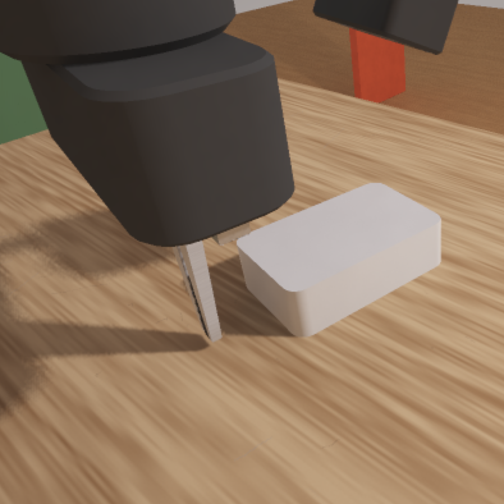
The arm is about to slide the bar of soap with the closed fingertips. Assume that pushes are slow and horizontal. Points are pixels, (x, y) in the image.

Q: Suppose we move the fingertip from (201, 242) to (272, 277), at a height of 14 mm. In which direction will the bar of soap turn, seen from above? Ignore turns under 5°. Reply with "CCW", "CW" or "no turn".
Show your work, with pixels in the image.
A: In the image, it goes mostly right.
The center of mass is at (343, 251). Projected to the push's height, it's at (342, 247).
The push's line passes below the center of mass.
Pushing right, below the center of mass, turns it counterclockwise.
Answer: CCW
